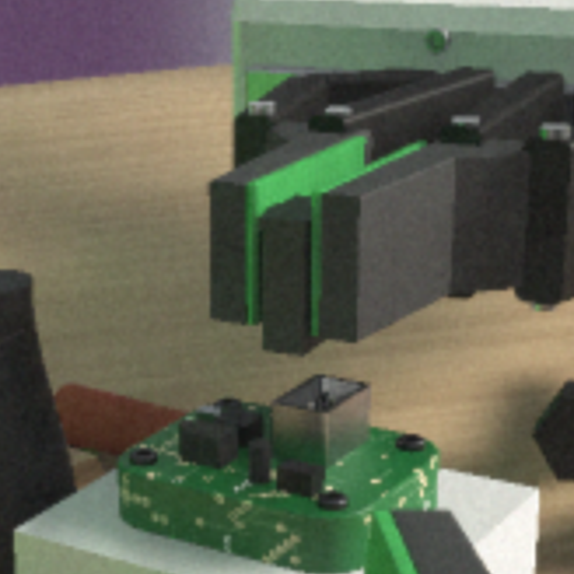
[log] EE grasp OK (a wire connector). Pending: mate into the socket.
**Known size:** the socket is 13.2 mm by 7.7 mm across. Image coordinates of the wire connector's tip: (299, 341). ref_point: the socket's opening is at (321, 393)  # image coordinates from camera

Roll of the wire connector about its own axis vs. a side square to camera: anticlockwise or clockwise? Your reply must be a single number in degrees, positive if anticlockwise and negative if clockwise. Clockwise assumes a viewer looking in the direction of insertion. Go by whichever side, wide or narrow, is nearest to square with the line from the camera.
-23
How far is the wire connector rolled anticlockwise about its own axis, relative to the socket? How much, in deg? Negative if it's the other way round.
5
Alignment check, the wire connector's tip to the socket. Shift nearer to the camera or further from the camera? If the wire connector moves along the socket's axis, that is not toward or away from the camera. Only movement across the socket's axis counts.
Further
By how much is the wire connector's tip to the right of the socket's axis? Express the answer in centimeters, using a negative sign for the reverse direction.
-0.4
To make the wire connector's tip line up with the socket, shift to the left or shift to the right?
Right
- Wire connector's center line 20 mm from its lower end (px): (300, 220)
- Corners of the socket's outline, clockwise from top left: (280, 401), (319, 377), (361, 384), (322, 410)
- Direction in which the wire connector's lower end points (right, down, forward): [0.07, 0.92, 0.38]
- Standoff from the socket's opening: 1.1 cm
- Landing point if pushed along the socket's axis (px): (299, 408)
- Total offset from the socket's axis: 0.8 cm
